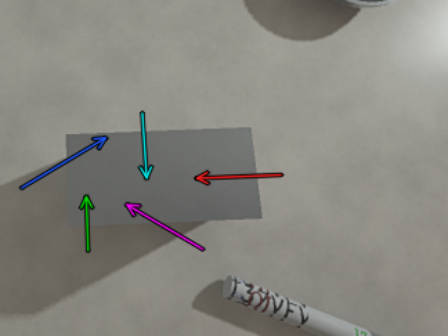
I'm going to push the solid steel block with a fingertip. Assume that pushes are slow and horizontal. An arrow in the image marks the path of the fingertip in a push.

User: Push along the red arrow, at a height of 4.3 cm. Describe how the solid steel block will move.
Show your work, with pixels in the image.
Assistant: The push goes from [281, 174] to [196, 178].
In the image, it goes mostly left.
The center of mass is at [151, 180].
The push's line passes through the center of mass.
Pushing left, through the center of mass, slides it with almost no turn.
Answer: It slides along with almost no turn.
